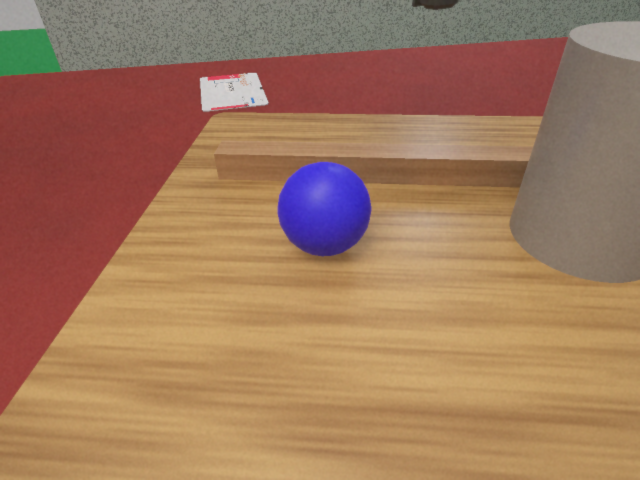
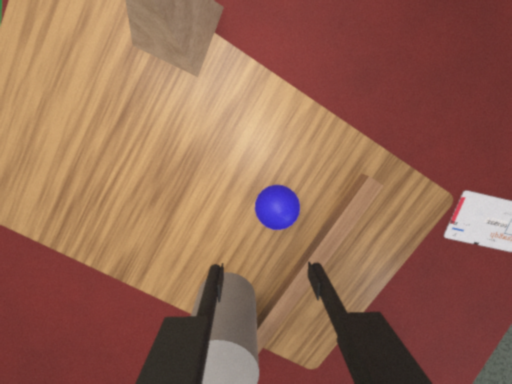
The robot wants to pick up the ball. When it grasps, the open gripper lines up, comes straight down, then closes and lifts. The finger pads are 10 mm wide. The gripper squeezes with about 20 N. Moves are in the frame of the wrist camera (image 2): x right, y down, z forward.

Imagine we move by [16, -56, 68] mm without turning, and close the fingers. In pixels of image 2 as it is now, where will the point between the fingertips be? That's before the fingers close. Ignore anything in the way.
[281, 181]

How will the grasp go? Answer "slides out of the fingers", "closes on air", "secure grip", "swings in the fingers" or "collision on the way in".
closes on air

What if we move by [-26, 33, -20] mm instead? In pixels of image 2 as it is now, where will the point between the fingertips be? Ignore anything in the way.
[216, 346]

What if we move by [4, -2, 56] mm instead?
[267, 245]

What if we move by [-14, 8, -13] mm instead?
[240, 291]
